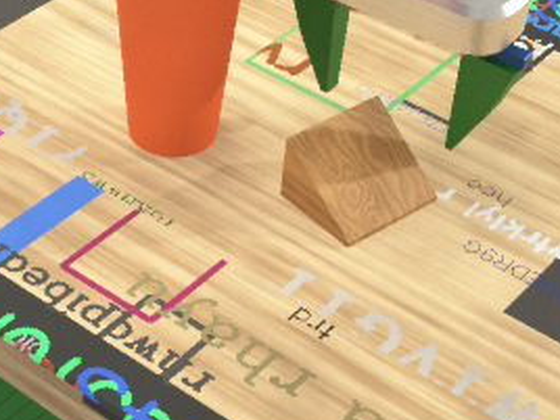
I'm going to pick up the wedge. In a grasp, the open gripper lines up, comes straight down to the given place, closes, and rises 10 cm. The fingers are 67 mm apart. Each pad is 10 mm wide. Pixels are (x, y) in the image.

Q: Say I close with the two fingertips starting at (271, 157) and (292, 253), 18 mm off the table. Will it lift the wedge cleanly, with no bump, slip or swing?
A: No
